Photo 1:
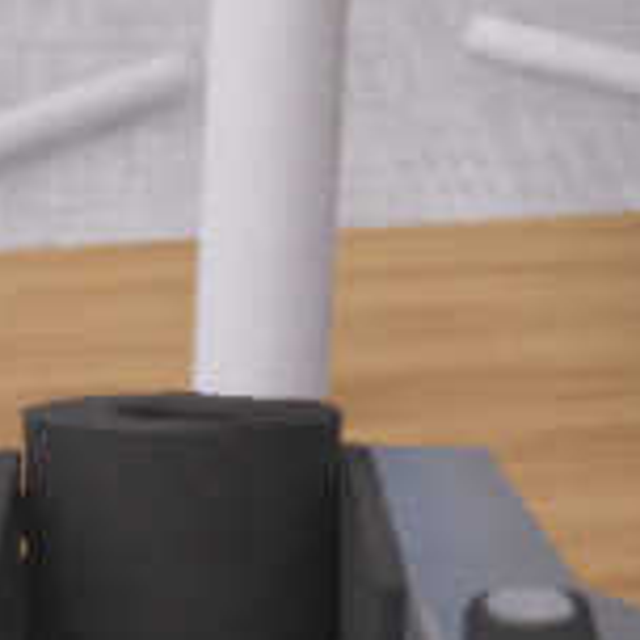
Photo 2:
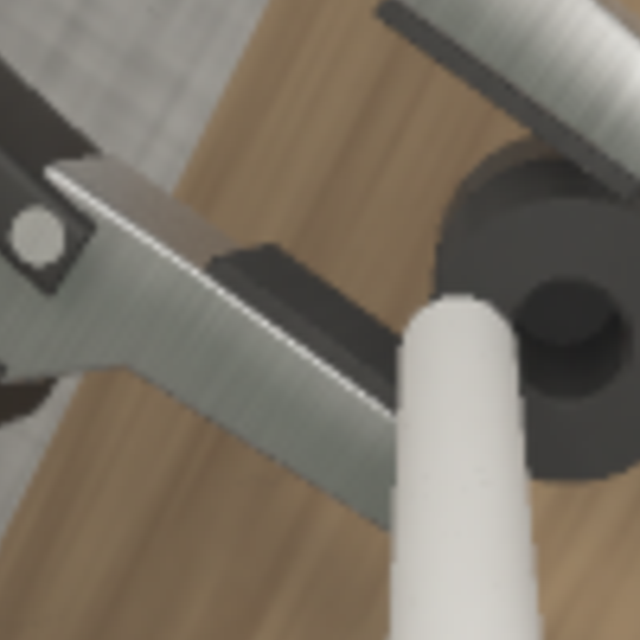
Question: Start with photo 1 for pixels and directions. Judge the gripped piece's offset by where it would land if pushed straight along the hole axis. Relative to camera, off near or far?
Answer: Near
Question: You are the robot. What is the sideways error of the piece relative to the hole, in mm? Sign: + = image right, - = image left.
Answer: +5.5 mm
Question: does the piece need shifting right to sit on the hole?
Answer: no
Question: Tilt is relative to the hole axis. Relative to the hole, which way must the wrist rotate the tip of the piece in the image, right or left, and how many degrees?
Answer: Right, 3 degrees
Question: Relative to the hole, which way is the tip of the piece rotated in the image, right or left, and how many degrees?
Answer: Left, 3 degrees
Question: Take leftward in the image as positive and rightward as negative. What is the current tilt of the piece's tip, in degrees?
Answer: 3°
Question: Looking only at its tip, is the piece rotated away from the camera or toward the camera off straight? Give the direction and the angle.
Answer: Toward the camera, 3°
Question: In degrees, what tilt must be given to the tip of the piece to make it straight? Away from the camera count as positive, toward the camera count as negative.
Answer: +3°
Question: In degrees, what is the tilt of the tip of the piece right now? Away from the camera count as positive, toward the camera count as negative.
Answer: -3°
